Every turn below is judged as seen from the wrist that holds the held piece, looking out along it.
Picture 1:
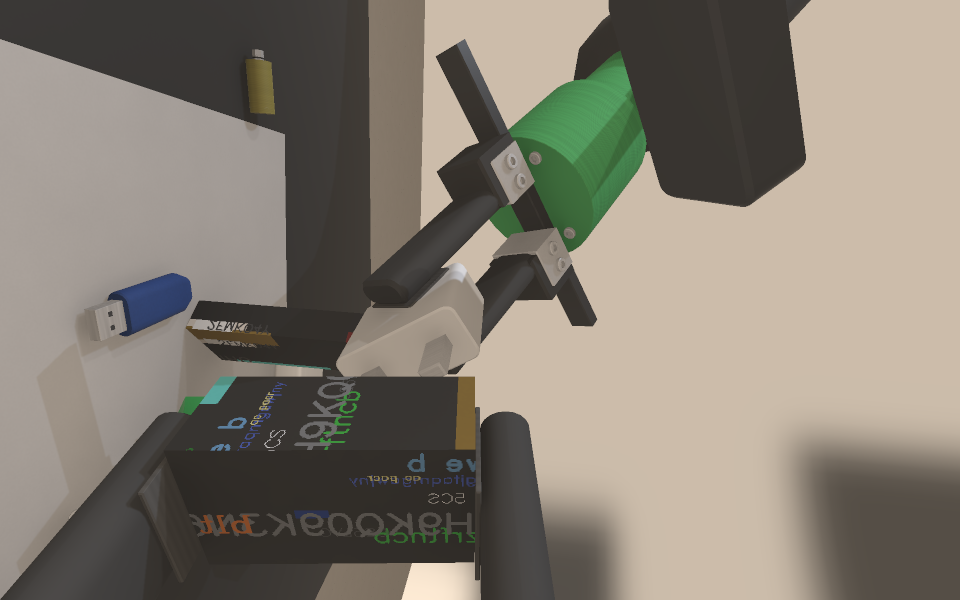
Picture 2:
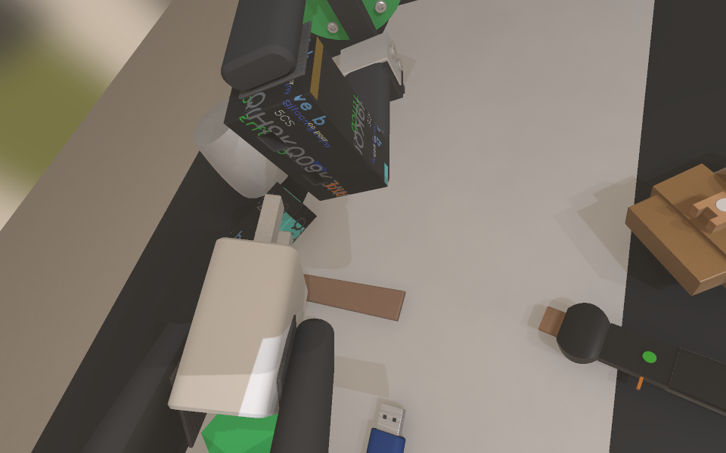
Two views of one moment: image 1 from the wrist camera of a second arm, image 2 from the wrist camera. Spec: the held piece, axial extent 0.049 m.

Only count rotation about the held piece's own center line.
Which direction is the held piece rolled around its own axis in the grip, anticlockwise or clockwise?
Clockwise
